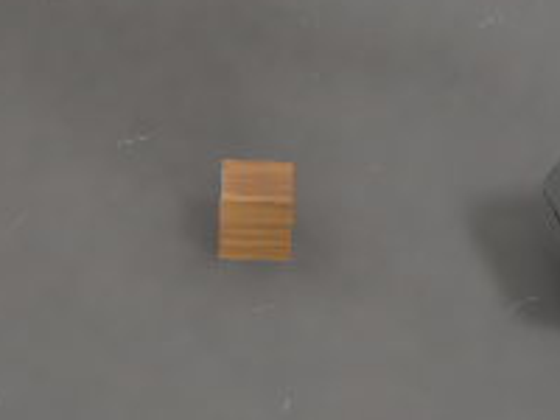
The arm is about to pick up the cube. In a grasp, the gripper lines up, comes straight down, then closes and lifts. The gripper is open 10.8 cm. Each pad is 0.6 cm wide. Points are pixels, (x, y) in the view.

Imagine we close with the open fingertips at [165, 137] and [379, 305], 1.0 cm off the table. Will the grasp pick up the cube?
Yes.
